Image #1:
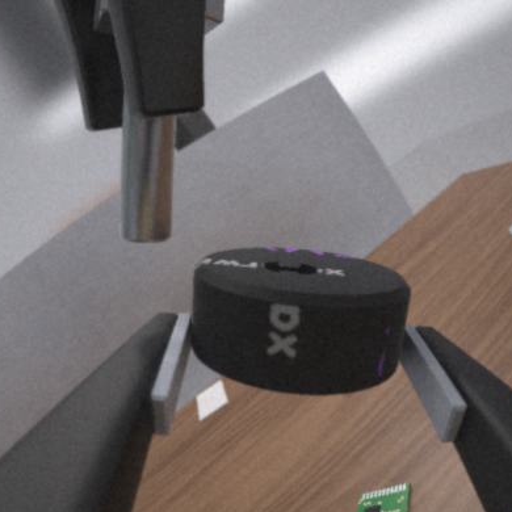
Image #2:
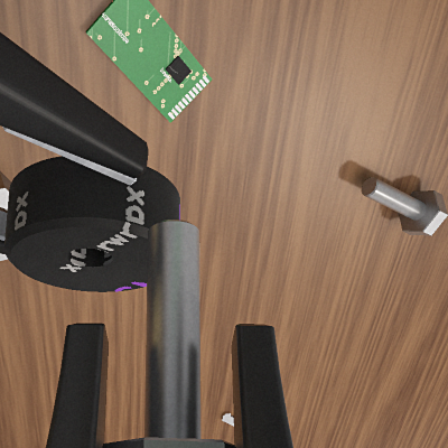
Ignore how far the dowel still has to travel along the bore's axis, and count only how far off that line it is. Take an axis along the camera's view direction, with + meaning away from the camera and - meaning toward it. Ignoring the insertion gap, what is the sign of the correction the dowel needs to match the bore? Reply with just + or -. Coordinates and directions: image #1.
-

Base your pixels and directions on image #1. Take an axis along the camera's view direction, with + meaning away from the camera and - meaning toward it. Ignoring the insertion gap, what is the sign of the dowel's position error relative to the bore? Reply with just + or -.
+

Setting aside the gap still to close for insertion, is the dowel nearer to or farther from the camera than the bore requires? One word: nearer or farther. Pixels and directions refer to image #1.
farther

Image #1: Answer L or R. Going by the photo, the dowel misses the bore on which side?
L
